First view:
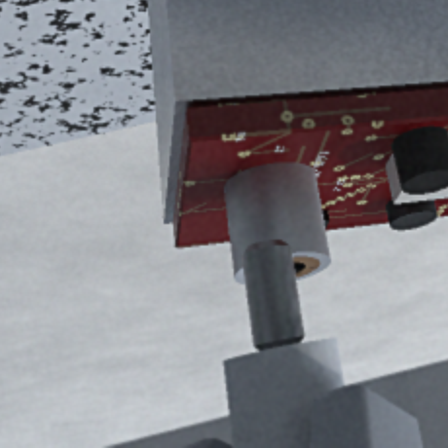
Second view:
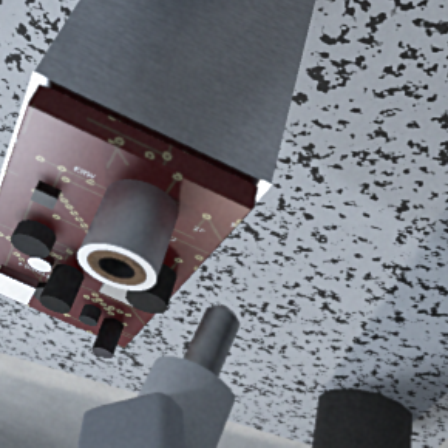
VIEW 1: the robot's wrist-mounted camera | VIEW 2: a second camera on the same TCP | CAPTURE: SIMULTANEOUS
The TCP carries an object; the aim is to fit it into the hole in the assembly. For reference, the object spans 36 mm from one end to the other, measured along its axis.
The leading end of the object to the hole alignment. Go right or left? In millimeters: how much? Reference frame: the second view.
Left, 17.4 mm
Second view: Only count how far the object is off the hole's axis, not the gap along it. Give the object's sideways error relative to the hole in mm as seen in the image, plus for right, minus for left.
+17.4 mm
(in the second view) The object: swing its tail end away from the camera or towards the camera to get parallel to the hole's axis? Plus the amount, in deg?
0°
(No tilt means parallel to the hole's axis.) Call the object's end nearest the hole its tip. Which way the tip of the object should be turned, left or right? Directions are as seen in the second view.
It should be turned to the left.
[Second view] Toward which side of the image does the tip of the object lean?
Right
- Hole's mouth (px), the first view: (283, 269)
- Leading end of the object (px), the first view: (265, 243)
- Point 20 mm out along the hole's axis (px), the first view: (308, 441)
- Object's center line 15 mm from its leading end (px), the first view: (286, 391)
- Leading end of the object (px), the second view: (224, 313)
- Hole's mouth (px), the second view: (116, 267)
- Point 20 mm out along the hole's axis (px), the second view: (64, 400)
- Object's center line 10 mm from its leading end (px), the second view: (196, 375)
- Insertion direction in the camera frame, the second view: [0.24, -0.68, 0.69]
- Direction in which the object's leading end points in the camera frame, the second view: [0.39, -0.62, 0.68]
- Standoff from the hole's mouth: 2.0 mm
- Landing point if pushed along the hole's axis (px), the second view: (227, 301)
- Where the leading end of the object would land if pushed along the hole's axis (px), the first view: (262, 226)
